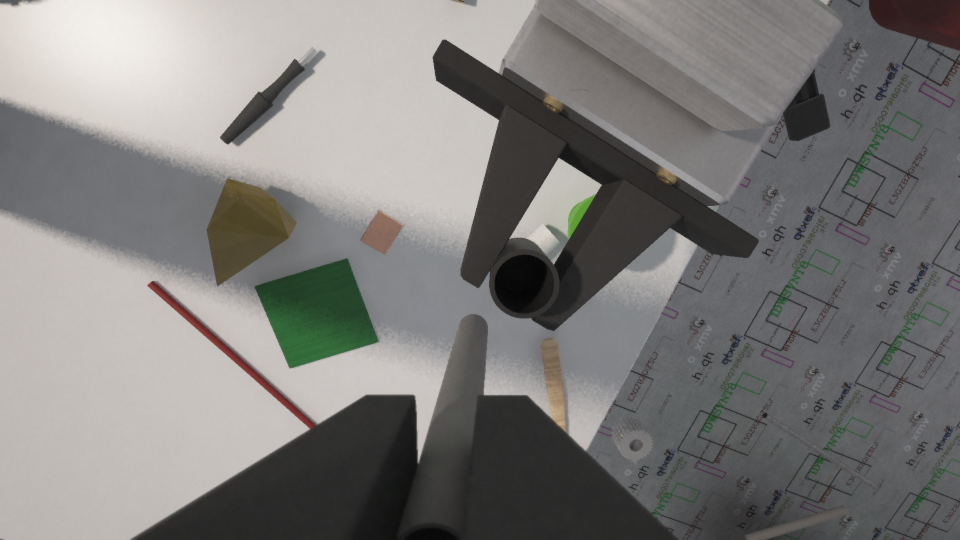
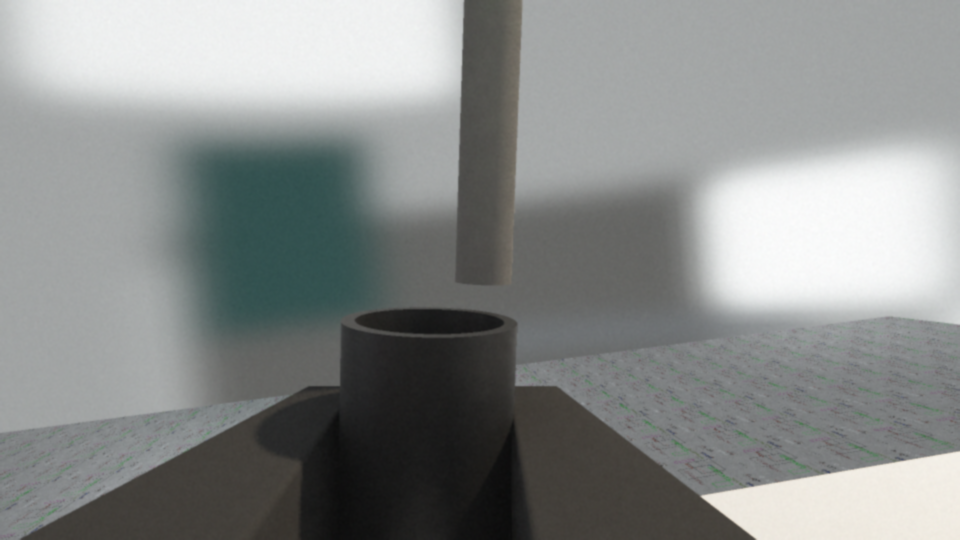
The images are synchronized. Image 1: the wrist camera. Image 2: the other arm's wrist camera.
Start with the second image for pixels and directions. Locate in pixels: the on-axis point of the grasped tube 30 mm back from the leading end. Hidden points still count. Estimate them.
(491, 41)
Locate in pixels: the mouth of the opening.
(430, 319)
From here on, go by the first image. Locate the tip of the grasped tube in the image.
(473, 328)
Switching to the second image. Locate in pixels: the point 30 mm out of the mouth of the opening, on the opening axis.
(439, 6)
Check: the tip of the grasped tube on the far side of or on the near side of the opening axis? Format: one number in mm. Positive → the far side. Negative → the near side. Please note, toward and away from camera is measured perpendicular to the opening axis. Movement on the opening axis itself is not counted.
+15
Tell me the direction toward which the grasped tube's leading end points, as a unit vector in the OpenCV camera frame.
[-0.04, 1.00, 0.08]
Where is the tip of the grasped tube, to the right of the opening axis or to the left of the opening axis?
right
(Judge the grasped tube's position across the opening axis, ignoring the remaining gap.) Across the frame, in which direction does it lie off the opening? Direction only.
right
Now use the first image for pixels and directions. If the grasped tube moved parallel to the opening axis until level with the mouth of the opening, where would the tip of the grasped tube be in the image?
(473, 326)
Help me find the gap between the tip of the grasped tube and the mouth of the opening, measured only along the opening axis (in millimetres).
2 mm
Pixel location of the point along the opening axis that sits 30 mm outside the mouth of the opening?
(532, 311)
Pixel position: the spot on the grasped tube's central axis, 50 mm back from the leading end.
(458, 413)
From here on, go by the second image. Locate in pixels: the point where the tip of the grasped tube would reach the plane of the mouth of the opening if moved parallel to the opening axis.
(482, 301)
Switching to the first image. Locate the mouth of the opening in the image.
(524, 284)
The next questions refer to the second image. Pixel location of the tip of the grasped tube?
(483, 282)
